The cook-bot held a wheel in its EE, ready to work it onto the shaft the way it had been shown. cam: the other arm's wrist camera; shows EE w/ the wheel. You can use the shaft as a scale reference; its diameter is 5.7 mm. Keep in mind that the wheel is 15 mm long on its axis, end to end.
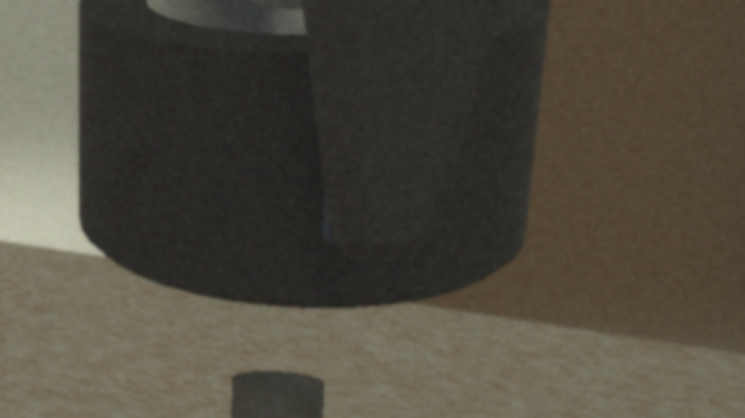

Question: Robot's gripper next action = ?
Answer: Tilt the wheel's rear end 12.8 degrees further from the camera, pivoting on its leading end. Move the wheel 0.6 mm to the left and 1.3 mm nearer to the camera. Then guide it straight on.
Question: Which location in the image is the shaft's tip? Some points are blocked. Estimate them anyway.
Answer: (278, 380)
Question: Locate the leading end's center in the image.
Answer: (293, 230)
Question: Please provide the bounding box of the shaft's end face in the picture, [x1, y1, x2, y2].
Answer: [232, 370, 324, 390]
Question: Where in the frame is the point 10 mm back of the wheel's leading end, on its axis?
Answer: (301, 77)
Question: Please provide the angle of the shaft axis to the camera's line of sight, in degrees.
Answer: 77.4 degrees
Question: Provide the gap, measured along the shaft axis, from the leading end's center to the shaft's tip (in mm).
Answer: 9.5 mm
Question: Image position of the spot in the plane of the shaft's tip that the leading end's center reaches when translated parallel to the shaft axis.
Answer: (287, 376)
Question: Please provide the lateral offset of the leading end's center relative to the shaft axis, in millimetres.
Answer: 1.4 mm
